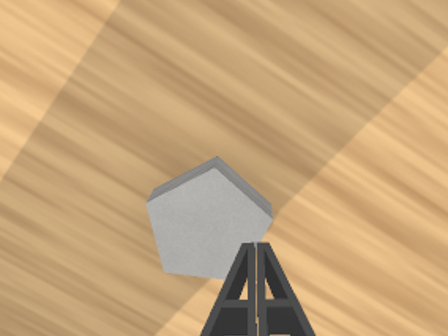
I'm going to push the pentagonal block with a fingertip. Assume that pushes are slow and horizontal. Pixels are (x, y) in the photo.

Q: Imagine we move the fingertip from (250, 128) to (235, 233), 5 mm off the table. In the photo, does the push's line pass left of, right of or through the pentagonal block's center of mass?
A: Right of it

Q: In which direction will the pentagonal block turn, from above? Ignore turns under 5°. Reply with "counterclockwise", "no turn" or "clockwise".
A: clockwise
